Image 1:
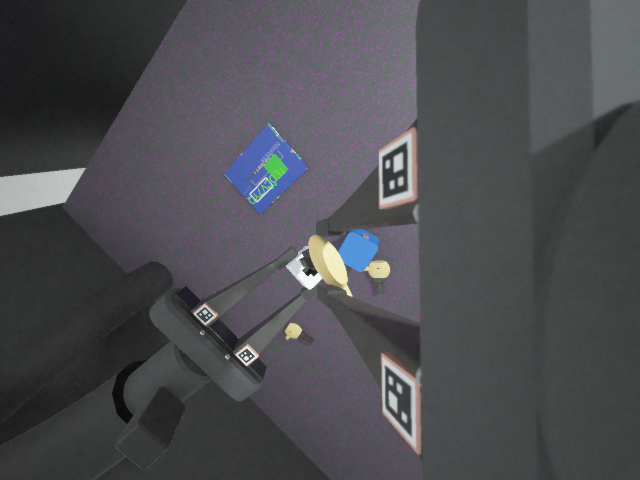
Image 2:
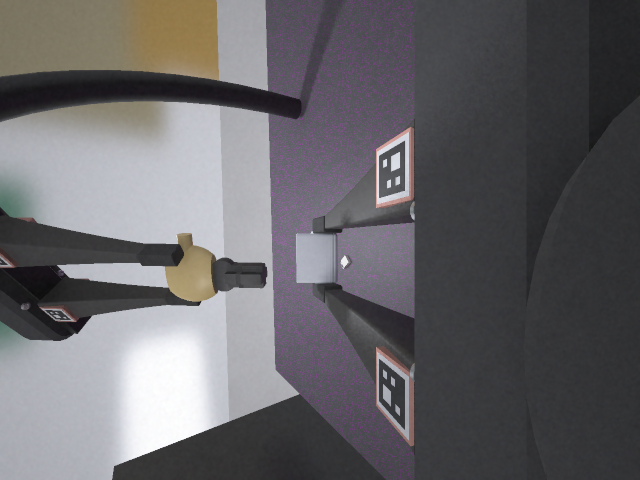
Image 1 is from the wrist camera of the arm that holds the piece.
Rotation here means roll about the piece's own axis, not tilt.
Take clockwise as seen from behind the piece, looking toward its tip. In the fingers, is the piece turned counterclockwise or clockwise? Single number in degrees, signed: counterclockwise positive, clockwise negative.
27.0
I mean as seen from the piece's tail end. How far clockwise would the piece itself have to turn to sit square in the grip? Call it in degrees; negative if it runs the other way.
27.0
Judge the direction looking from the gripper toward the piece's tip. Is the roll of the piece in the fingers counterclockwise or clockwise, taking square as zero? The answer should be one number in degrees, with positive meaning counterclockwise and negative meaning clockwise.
27.0
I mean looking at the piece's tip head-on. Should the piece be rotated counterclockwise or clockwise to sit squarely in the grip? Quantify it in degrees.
Counterclockwise, 27.0 degrees
